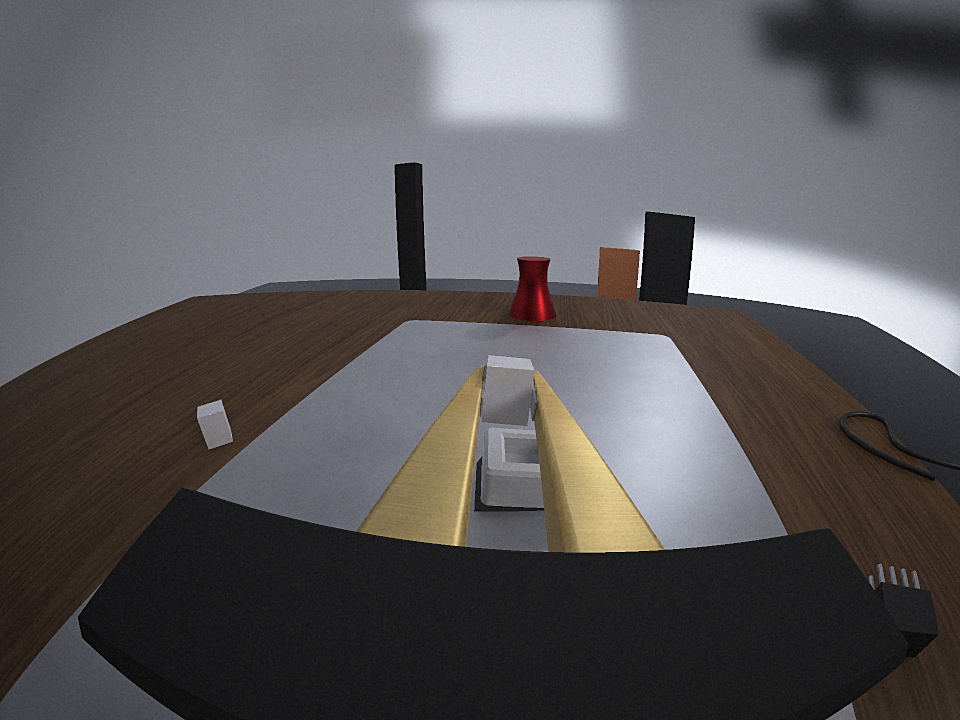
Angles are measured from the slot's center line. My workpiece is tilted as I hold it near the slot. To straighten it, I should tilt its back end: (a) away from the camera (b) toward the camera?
b
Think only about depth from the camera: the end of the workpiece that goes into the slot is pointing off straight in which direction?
Toward the camera
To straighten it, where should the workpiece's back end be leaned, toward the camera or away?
It should be leaned toward the camera.
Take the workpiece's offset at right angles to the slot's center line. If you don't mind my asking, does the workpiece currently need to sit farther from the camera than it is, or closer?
farther
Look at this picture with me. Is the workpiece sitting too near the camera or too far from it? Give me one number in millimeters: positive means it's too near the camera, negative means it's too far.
+8.8 mm
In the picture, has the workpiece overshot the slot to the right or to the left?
It has overshot to the left.
